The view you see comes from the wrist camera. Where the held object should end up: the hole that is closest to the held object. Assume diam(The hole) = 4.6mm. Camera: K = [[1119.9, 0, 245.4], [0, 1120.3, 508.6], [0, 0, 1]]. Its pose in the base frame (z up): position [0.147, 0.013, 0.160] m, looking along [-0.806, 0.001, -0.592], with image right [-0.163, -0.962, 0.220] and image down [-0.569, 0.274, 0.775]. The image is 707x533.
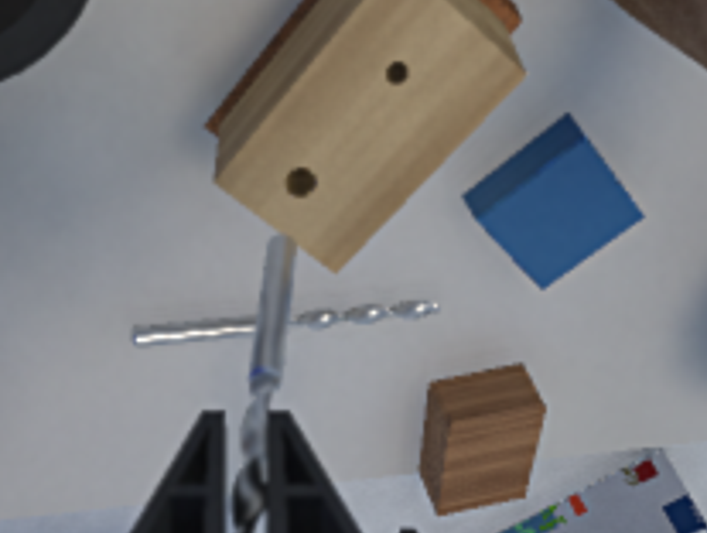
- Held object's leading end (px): (282, 245)
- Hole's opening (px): (300, 182)
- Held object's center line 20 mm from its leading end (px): (270, 339)
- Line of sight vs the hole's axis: 25°
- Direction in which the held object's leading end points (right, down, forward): [0.09, -0.72, 0.69]
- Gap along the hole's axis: 25.5 mm
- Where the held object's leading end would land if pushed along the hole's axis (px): (283, 162)
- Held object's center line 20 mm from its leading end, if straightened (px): (281, 327)
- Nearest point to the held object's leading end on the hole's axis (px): (302, 267)
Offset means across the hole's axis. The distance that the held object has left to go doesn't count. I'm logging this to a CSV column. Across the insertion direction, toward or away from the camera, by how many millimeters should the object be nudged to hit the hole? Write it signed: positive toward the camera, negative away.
-3.2
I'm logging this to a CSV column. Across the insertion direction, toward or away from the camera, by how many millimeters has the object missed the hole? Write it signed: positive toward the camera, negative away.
3.2
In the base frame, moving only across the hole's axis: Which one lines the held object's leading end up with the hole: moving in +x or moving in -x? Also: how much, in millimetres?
3.4 mm -x
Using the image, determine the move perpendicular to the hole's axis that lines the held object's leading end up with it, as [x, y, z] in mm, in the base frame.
[-3.4, -1.9, 1.3]
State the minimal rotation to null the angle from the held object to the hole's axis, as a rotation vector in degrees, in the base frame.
[4, 4, -2]
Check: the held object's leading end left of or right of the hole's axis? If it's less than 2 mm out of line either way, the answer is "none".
Left
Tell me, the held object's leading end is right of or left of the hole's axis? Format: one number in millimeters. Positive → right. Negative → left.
-2.6
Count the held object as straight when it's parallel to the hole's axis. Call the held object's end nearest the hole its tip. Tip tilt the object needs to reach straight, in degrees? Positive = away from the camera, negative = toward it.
+5°
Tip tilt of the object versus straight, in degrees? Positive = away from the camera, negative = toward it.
-5°
